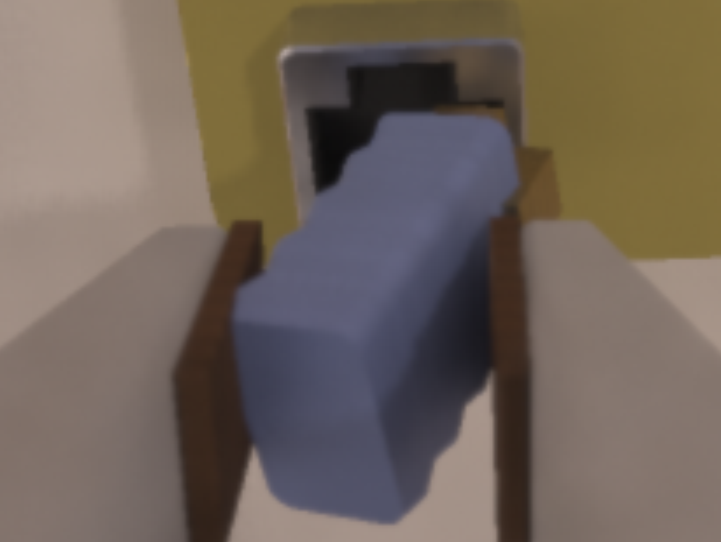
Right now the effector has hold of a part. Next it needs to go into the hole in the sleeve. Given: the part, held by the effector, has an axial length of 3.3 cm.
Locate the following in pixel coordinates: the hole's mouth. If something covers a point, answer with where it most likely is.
(407, 149)

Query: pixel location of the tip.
(485, 172)

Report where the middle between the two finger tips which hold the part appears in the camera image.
(379, 295)

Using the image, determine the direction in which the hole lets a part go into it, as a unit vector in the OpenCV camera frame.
[-0.01, -0.51, 0.86]

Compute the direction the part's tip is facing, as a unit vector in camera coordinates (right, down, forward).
[0.36, -0.50, 0.79]

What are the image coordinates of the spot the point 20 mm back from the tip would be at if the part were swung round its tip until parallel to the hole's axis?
(488, 317)

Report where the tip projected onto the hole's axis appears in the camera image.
(406, 166)

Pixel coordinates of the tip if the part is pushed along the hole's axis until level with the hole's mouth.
(484, 156)

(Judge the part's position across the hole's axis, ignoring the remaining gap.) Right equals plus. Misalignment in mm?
6.8 mm

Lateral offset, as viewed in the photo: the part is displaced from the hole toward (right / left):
Right

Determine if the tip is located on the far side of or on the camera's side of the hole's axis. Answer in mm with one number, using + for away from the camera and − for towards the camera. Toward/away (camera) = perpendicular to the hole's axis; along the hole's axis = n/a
0.5

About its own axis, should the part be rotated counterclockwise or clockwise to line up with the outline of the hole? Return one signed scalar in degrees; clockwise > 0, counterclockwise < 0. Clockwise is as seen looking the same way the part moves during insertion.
8

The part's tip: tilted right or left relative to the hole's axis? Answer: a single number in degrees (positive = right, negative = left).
22

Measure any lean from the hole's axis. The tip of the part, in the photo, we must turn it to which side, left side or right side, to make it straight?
left

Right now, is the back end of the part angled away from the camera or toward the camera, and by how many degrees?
Away from the camera, 3 degrees

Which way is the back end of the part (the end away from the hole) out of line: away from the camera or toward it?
Away from the camera

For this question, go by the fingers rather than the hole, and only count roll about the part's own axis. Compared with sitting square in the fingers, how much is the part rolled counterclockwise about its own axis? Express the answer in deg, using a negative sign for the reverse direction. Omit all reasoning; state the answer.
10
